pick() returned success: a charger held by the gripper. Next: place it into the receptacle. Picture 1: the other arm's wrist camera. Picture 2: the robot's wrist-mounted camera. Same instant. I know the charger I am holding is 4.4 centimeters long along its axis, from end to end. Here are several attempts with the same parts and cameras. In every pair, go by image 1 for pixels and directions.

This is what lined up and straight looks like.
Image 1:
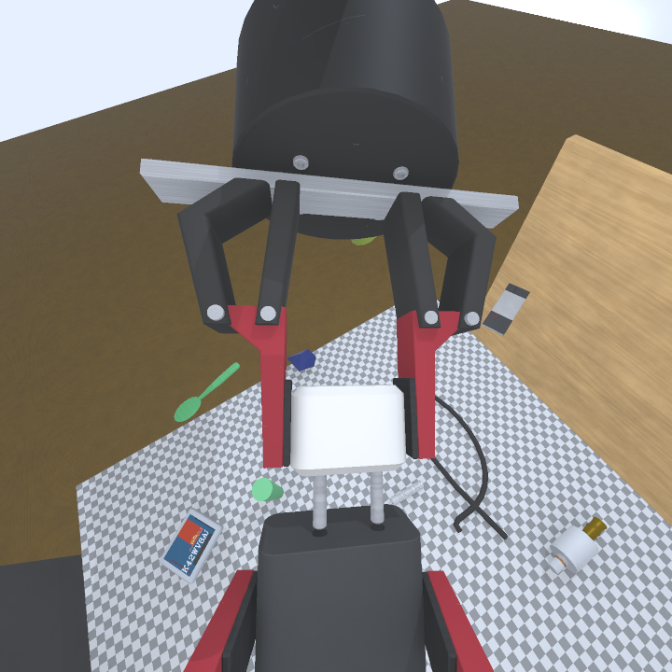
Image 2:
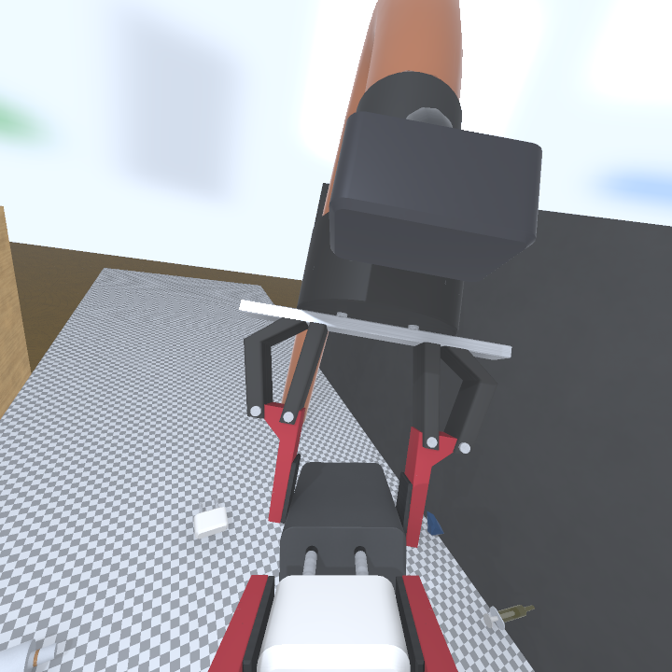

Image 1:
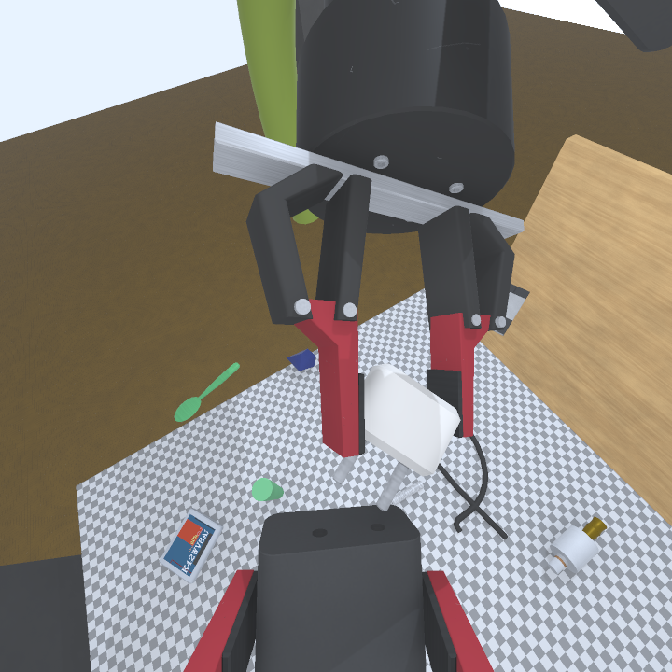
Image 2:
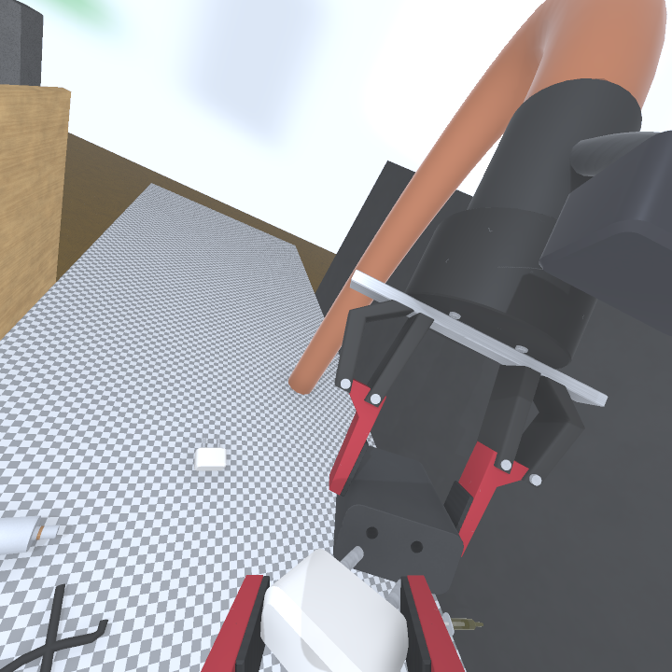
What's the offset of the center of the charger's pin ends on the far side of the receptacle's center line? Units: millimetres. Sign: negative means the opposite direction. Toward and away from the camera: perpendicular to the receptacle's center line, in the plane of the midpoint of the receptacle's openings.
+7.3
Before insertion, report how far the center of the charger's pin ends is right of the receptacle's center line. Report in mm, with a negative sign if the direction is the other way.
+3.5
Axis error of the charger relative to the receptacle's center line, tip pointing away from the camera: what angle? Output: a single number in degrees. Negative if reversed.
-8
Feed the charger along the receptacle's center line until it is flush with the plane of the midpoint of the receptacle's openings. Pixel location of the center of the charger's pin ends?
(359, 519)

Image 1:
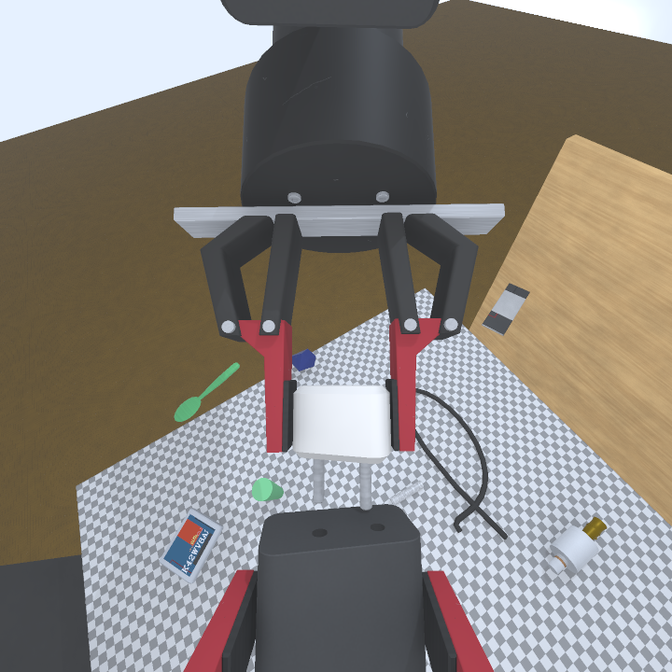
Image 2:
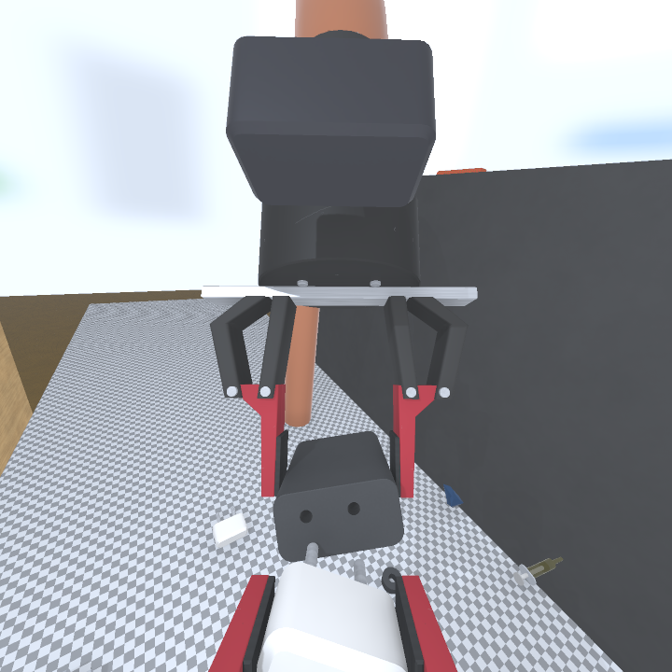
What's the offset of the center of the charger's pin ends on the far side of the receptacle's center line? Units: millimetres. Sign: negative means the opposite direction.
+15.7
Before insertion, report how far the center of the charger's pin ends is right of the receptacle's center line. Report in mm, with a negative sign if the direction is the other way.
-2.5
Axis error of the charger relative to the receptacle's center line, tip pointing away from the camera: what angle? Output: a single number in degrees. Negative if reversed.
0
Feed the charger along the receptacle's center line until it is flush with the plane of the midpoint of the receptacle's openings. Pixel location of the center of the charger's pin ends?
(341, 508)
